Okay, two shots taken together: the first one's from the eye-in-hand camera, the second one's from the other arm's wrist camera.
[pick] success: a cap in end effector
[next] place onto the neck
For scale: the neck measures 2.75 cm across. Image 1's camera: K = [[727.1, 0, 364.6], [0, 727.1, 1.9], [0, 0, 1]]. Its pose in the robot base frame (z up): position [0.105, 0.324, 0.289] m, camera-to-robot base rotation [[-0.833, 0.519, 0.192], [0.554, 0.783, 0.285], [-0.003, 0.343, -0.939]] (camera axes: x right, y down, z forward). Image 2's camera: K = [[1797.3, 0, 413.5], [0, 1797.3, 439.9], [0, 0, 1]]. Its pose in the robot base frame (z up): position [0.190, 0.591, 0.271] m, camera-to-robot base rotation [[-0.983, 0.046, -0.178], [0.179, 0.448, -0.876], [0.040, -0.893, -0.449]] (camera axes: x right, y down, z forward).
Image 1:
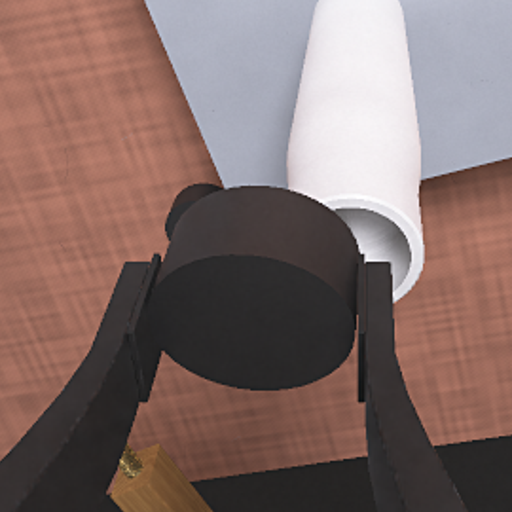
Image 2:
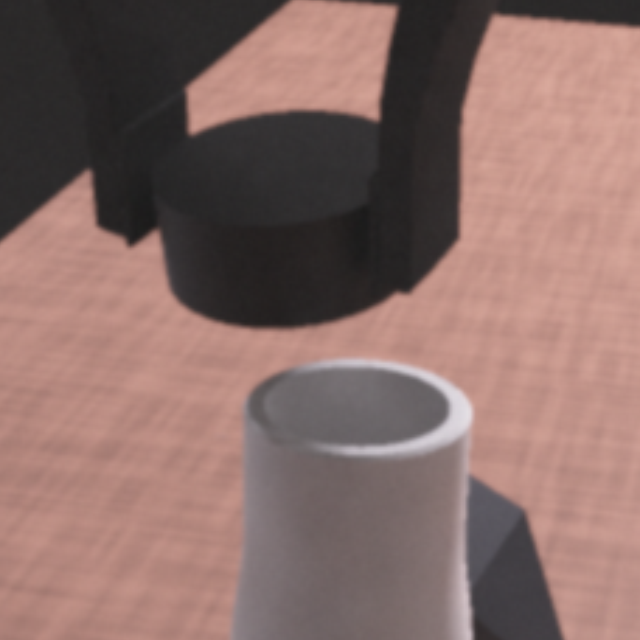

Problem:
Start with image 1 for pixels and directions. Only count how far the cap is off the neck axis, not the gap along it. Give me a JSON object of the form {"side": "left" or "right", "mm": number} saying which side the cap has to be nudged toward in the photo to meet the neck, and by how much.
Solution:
{"side": "right", "mm": 15}
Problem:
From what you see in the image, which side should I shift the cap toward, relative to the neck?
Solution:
The right
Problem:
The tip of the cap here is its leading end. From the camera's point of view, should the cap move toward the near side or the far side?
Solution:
Toward the far side.
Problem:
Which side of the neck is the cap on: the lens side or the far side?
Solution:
the lens side
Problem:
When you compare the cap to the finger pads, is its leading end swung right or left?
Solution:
right
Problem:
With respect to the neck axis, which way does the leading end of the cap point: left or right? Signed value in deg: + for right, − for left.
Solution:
1
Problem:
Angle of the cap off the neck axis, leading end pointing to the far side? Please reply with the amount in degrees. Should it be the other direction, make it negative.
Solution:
-10
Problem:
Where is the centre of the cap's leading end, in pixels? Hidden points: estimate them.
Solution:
(266, 254)
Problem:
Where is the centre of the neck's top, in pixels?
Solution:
(351, 257)
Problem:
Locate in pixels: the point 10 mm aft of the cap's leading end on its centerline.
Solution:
(255, 305)
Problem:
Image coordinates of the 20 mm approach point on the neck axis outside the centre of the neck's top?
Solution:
(348, 341)
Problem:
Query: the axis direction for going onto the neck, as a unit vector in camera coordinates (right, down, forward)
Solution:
[0.00, -0.34, 0.94]
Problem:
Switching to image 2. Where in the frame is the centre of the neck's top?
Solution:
(357, 404)
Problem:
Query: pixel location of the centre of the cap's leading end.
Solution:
(293, 265)
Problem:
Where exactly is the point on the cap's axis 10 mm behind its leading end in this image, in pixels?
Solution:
(285, 193)
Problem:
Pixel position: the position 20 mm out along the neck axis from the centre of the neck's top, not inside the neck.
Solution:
(362, 247)
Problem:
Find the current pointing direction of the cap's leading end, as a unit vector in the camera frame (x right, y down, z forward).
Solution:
[0.07, 0.82, 0.56]
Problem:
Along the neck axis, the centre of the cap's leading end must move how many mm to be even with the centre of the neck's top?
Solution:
12 mm
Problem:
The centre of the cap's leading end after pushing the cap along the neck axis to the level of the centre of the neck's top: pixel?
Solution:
(292, 351)
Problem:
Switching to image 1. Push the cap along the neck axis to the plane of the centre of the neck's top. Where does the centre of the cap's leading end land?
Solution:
(274, 211)
